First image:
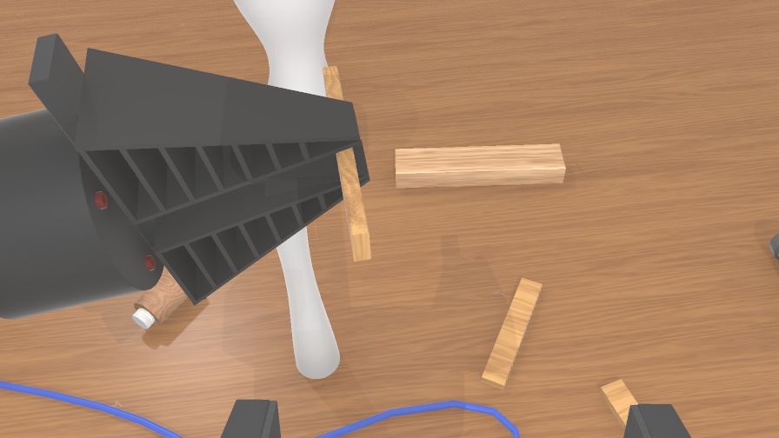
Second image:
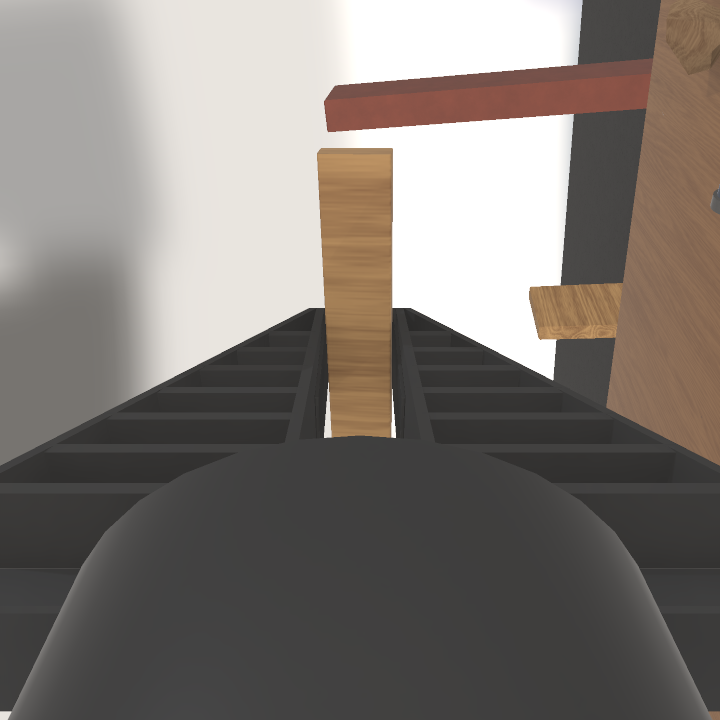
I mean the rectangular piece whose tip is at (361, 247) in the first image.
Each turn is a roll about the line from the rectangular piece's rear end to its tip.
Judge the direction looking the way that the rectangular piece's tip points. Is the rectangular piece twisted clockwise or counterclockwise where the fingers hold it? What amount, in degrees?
6 degrees counterclockwise
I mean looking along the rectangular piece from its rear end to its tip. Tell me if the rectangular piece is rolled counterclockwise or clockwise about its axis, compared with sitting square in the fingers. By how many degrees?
6 degrees counterclockwise
